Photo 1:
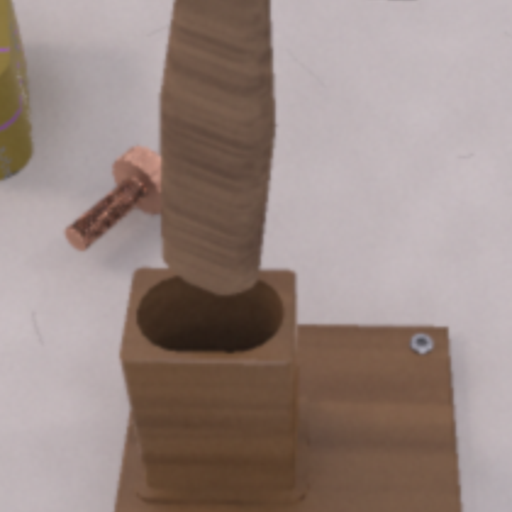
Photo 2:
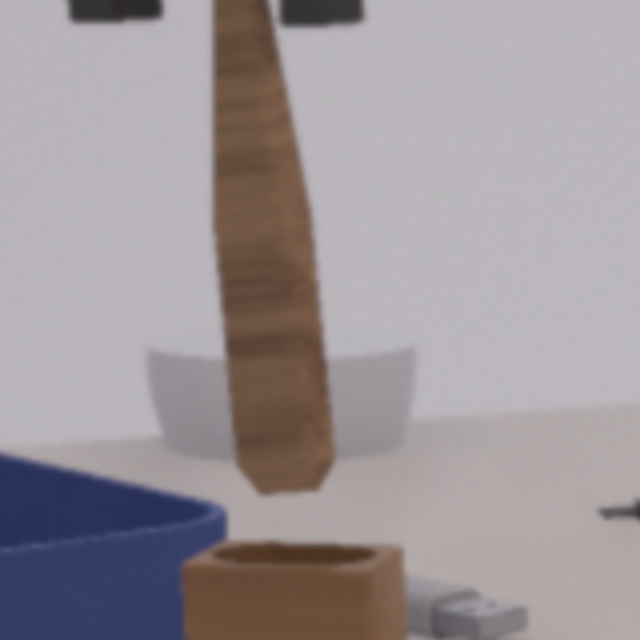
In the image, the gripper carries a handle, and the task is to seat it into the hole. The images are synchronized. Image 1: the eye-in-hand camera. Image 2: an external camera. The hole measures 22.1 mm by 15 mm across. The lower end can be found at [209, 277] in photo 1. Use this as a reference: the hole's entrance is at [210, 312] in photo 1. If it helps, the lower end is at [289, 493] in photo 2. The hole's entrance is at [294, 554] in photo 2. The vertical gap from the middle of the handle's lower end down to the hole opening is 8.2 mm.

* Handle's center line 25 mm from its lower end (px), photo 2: [270, 303]
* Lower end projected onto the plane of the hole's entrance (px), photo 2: [291, 554]
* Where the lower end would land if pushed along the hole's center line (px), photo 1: [213, 312]
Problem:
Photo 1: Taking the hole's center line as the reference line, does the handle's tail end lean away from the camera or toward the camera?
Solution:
Toward
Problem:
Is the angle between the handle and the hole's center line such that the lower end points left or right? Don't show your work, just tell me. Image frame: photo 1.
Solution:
Left
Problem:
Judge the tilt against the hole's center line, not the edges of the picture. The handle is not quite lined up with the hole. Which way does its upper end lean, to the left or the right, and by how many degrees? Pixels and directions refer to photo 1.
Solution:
To the right, 5°
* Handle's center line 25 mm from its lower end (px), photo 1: [214, 169]
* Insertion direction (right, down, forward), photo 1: [-0.01, 0.68, 0.74]
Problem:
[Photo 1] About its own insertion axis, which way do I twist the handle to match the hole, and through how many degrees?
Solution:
Counterclockwise, through 20 degrees.
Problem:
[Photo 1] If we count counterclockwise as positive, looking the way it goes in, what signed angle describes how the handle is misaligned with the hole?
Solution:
-20°
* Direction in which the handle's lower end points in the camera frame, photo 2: [0.07, 0.99, 0.11]
